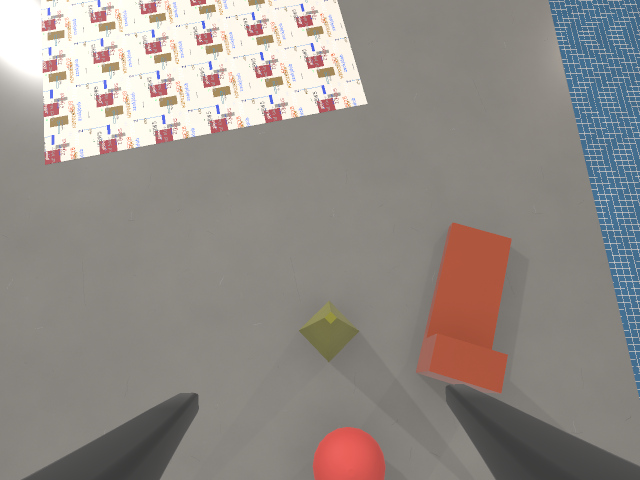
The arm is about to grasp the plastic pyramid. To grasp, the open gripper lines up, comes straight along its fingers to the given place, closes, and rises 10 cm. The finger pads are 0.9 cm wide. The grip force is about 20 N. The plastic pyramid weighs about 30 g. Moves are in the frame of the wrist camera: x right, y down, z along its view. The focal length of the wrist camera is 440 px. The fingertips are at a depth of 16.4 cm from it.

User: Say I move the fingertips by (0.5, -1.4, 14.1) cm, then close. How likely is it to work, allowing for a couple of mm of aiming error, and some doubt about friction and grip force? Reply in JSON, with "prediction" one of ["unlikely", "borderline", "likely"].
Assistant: {"prediction": "borderline"}
